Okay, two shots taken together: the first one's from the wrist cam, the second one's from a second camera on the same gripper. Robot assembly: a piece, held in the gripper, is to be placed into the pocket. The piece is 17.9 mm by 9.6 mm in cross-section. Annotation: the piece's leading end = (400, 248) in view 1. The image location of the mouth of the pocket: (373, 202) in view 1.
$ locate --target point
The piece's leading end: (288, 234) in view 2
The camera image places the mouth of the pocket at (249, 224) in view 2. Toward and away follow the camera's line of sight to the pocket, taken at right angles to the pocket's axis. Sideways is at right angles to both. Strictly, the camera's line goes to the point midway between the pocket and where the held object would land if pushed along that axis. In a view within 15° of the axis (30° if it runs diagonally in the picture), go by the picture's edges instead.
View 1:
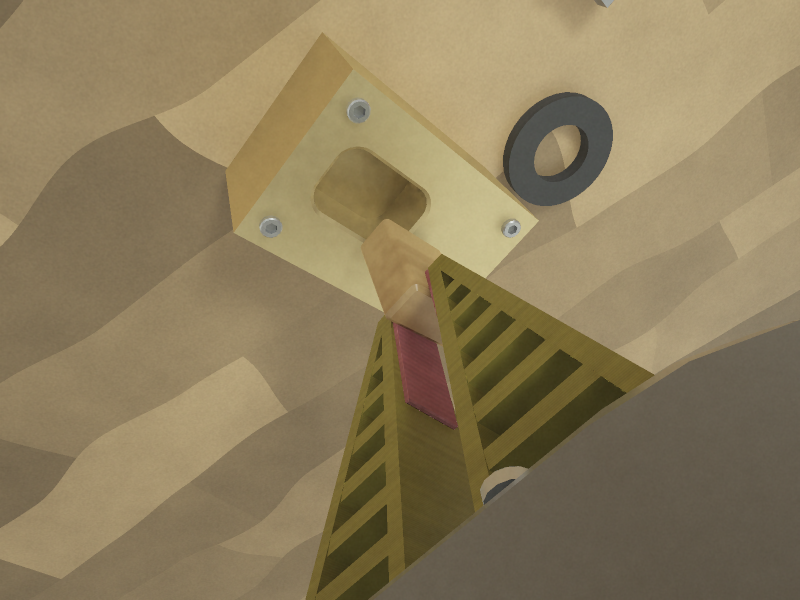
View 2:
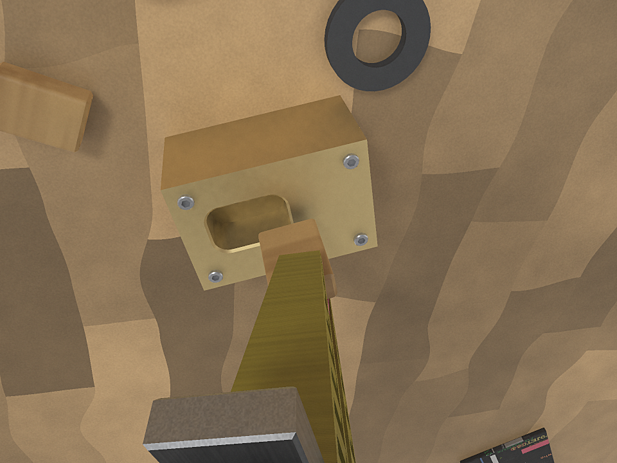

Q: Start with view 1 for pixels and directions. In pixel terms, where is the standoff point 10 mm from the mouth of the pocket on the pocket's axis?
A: (385, 224)
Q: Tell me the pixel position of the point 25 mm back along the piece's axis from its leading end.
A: (432, 319)
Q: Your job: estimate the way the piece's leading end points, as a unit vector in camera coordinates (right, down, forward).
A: [-0.25, -0.62, 0.75]
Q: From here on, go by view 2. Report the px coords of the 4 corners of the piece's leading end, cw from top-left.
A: (260, 232), (311, 218), (315, 236), (266, 250)
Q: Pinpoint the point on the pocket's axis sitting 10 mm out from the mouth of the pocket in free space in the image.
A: (253, 245)
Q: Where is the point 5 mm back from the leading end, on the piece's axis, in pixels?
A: (291, 245)
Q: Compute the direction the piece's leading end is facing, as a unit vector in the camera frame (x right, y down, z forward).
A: [-0.20, -0.65, 0.73]
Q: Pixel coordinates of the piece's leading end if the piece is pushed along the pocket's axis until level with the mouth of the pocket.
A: (286, 227)
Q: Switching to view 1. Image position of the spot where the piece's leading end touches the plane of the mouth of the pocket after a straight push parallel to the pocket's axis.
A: (395, 240)
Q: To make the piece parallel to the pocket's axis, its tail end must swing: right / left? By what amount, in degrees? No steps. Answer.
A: right, 3°
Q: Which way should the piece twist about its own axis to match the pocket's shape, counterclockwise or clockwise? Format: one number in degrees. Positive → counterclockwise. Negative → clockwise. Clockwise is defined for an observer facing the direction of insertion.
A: -1
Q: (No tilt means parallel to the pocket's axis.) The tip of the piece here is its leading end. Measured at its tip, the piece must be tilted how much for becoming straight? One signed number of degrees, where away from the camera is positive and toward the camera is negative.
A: +2°
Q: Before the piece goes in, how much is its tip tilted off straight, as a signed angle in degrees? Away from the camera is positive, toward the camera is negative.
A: -2°
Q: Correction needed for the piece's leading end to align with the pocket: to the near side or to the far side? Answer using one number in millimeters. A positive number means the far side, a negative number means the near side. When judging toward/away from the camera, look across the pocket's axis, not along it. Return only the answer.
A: -11.6
